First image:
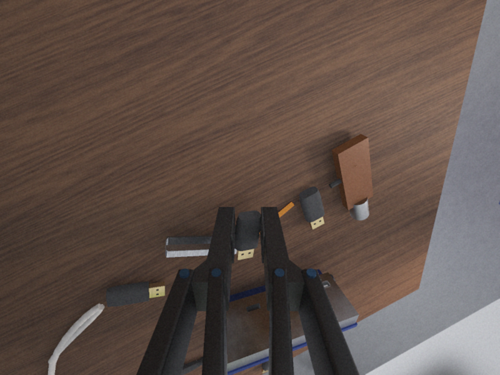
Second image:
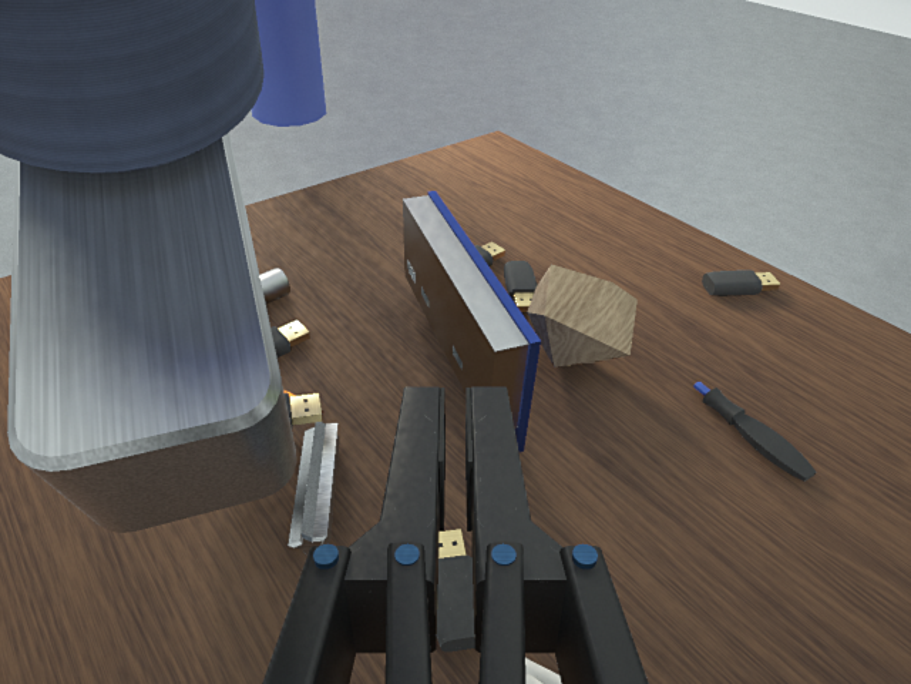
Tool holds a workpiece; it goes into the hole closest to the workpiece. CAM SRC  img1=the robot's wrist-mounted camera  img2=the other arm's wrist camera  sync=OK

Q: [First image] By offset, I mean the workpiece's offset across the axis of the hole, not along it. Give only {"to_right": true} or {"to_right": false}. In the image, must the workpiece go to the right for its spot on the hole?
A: {"to_right": true}
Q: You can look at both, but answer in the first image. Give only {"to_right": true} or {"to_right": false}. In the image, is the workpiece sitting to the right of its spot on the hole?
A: {"to_right": false}
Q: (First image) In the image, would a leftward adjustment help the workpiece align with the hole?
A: No
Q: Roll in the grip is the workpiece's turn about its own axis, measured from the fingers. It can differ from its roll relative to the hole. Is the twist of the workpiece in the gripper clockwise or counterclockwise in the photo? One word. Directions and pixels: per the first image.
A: counterclockwise
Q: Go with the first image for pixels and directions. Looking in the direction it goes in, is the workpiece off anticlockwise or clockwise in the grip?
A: anticlockwise
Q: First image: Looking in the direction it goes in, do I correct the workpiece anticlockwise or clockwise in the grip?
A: clockwise
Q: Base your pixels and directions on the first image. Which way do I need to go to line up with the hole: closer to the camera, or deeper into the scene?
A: Closer to the camera.
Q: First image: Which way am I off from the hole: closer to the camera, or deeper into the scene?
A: Deeper into the scene.
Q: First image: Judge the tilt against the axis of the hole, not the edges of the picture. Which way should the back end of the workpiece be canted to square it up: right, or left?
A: It should be canted left.
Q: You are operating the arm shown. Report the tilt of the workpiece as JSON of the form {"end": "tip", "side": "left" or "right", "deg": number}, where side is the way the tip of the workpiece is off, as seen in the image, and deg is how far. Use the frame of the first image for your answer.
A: {"end": "tip", "side": "left", "deg": 5}
